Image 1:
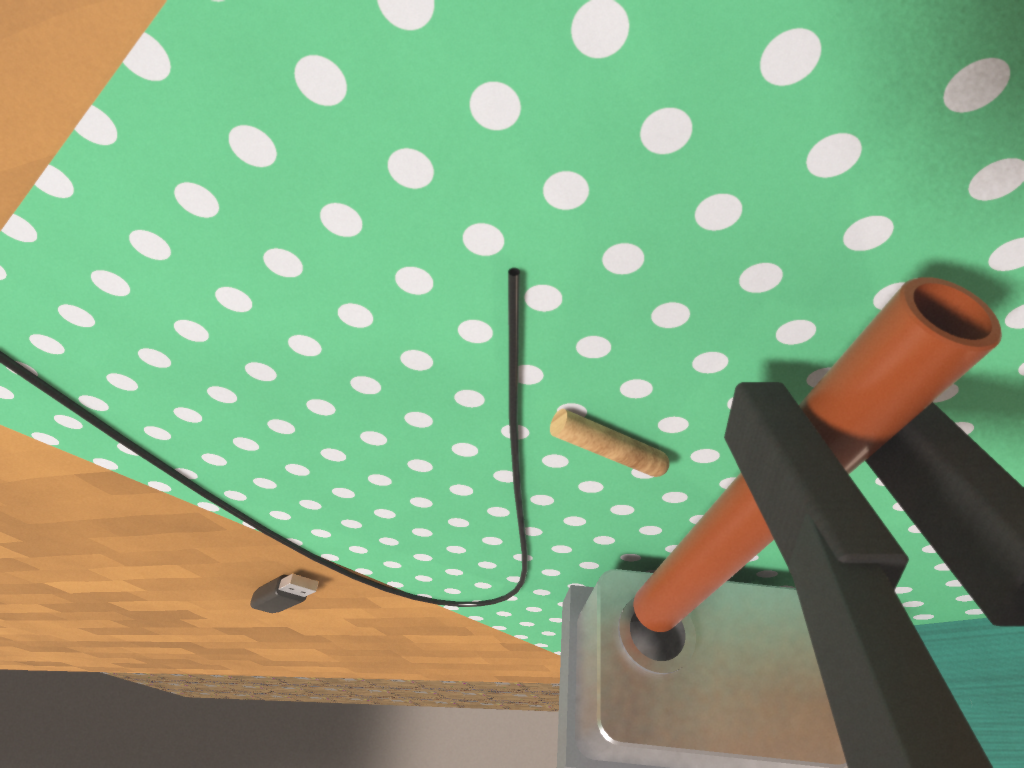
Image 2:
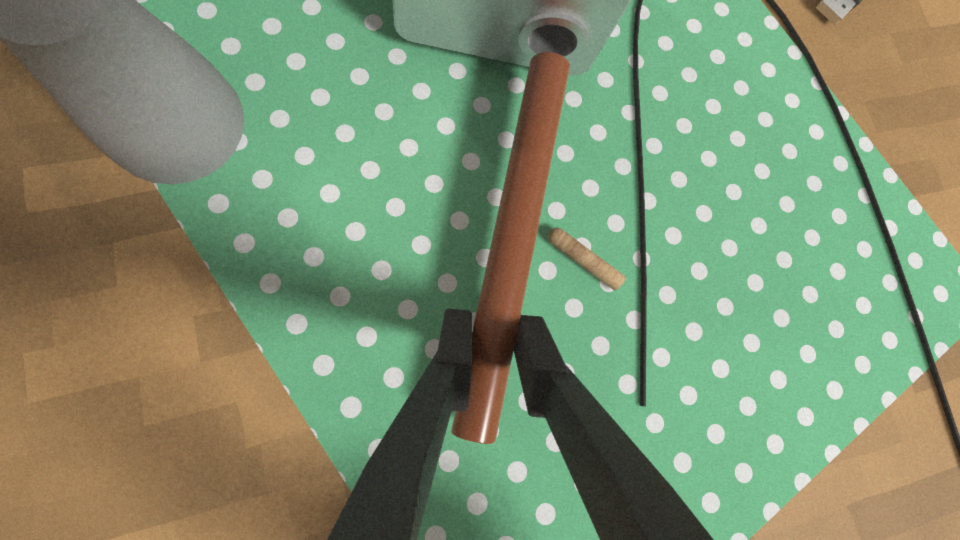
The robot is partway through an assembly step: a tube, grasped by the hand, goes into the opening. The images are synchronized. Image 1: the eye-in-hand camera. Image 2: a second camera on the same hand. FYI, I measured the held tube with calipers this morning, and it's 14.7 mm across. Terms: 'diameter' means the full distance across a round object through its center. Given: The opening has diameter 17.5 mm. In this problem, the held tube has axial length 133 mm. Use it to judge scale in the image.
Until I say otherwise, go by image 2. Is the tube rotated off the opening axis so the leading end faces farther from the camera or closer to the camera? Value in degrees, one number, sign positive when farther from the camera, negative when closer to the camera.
-1
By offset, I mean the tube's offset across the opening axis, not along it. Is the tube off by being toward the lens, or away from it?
Away from the lens, 5.8 mm.
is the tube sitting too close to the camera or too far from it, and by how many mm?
too far from the camera, 5.8 mm
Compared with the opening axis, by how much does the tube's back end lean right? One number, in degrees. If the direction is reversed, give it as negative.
-4
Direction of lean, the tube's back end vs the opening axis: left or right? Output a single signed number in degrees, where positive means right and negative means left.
-4
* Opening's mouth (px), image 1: [657, 631]
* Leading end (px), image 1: [656, 607]
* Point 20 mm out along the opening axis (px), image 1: [675, 613]
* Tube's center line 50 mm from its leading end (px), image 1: [720, 543]
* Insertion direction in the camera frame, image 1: [-0.07, 0.58, 0.81]
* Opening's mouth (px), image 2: [552, 42]
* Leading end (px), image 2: [550, 65]
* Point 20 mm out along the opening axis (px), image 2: [545, 92]
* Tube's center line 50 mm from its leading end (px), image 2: [523, 193]
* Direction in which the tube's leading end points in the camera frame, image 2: [0.21, -0.96, 0.16]
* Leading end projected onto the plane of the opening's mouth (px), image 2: [551, 53]
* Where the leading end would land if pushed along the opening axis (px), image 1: [652, 612]
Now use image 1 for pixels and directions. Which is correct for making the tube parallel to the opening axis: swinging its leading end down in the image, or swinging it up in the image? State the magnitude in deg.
Up, 2°
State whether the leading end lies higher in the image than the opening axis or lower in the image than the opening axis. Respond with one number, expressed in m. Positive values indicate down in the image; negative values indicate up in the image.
-0.0058
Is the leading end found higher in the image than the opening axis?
Yes
